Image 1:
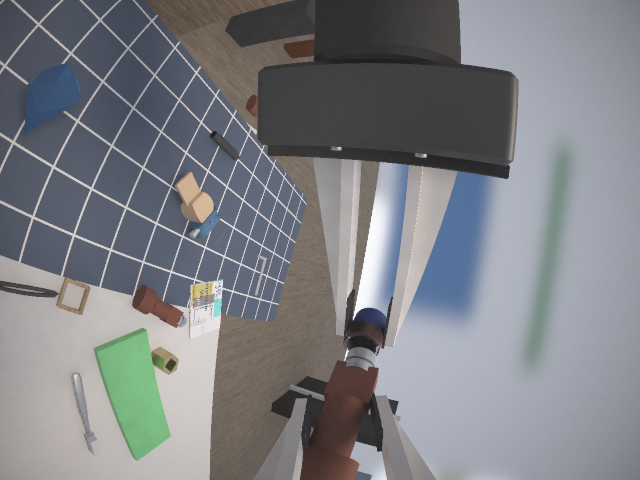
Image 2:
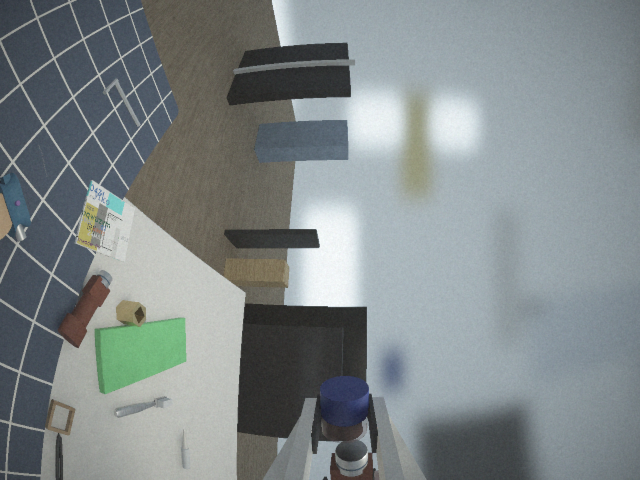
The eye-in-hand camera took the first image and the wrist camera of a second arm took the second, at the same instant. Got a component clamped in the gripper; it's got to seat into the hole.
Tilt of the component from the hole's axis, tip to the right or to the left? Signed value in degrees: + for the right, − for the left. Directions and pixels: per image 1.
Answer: -3
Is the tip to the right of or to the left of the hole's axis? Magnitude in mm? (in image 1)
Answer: 3 mm right
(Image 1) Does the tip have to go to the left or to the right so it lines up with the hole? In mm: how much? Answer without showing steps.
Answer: 3 mm left
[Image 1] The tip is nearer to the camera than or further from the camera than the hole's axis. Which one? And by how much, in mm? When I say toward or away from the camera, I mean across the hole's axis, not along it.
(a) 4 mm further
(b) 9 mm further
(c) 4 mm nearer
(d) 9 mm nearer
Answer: c
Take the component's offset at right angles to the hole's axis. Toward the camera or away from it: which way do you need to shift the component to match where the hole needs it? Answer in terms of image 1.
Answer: Away
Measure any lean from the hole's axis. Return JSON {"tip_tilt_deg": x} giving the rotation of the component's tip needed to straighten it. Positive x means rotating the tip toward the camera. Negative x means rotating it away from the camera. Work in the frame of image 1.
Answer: {"tip_tilt_deg": -5}
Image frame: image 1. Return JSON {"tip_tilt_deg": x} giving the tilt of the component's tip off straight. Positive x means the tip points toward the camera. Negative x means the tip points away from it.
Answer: {"tip_tilt_deg": 5}
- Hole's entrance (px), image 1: [361, 347]
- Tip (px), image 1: [362, 356]
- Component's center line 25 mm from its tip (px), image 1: [348, 396]
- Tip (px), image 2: [351, 450]
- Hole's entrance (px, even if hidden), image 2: [344, 429]
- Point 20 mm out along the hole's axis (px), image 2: [344, 457]
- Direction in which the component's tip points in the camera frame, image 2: [-0.07, -0.98, -0.17]
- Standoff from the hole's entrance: 11 mm
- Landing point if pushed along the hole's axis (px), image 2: [351, 434]
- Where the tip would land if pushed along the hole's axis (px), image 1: [367, 343]
